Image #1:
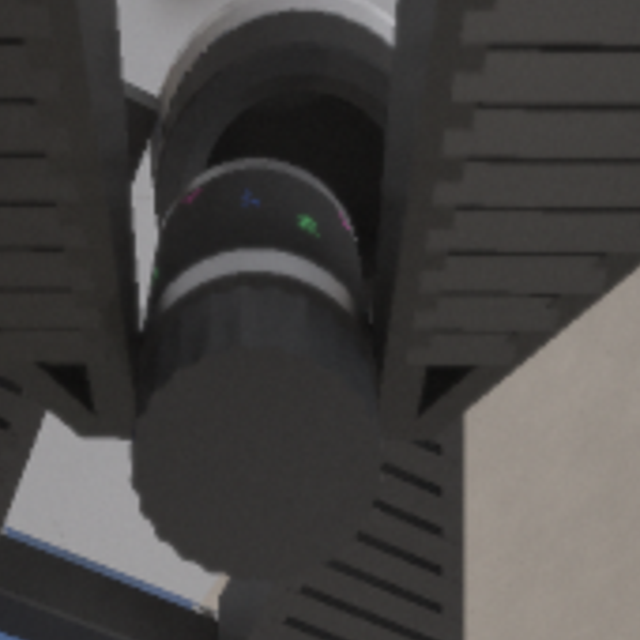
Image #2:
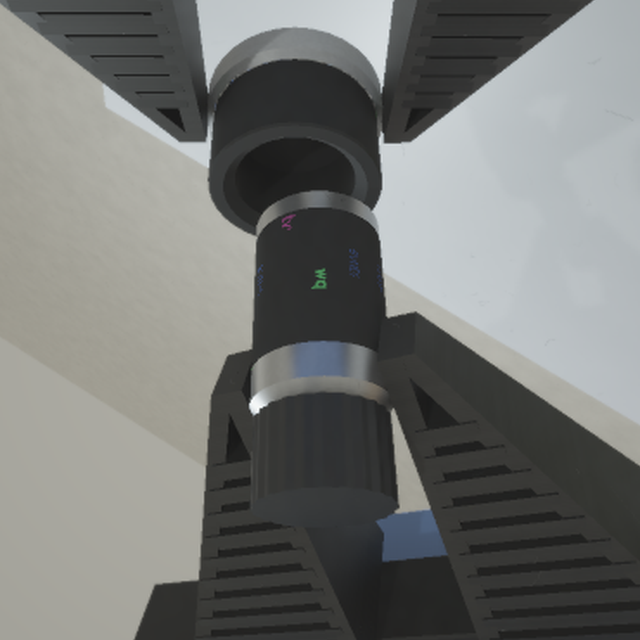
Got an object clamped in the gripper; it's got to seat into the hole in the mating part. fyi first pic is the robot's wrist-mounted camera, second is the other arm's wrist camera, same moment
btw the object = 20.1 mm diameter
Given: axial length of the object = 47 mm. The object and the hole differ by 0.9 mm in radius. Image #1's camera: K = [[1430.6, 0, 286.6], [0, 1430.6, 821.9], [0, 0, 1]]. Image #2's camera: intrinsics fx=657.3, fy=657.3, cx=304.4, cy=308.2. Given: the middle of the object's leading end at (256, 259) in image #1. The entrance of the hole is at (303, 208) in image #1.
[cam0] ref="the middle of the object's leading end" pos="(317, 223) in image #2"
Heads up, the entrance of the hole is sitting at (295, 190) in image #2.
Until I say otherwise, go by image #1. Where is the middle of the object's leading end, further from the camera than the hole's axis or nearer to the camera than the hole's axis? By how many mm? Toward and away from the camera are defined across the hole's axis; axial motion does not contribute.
further, 1.6 mm
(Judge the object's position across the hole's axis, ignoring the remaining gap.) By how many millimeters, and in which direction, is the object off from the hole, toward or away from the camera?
1.6 mm away from the camera
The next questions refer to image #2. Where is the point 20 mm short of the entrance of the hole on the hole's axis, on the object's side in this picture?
(295, 282)
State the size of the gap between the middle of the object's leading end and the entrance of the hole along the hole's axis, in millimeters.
10.6 mm
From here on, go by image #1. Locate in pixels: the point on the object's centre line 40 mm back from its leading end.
(256, 429)
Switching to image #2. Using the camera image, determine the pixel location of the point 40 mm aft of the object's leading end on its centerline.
(323, 455)
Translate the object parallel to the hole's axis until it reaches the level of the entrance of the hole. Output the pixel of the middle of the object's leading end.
(316, 176)
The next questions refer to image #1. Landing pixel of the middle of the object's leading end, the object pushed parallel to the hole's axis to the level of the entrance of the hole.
(256, 226)
